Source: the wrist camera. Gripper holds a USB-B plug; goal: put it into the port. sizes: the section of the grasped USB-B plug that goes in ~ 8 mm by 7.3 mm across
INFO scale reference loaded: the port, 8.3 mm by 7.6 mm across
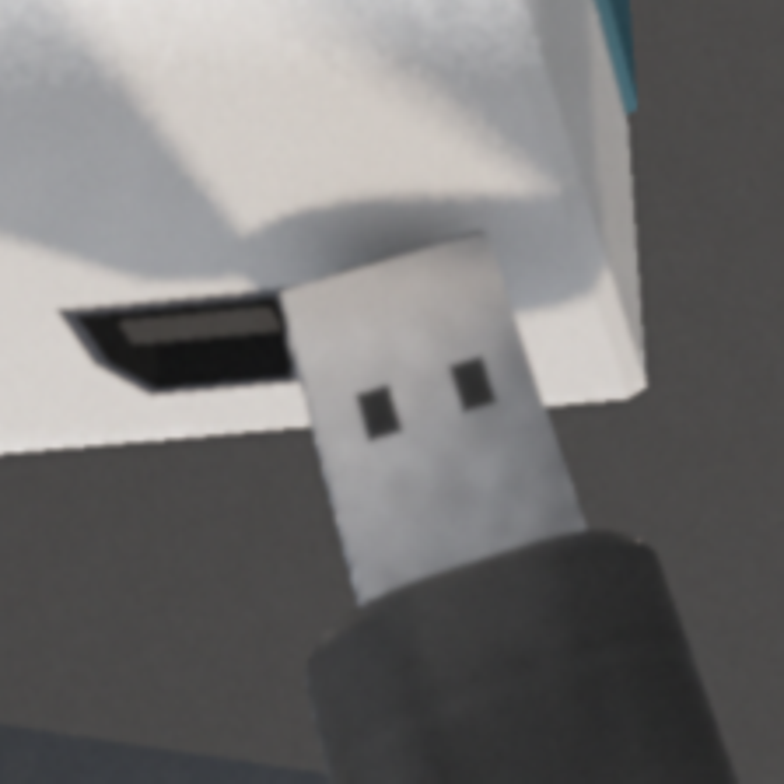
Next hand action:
Tilt the USB-B plug's rear end 16° left and 2° away from the camera, pivoting on its tip. Turn it 9° counterclockwise, as seen from its rear end. Move the USB-B plug 7.4 mm left and 7.1 mm away from the camera. Then guide it straight in.
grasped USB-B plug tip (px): (386, 300)
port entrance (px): (199, 344)
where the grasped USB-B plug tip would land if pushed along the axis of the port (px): (387, 269)
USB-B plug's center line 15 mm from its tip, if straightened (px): (384, 722)
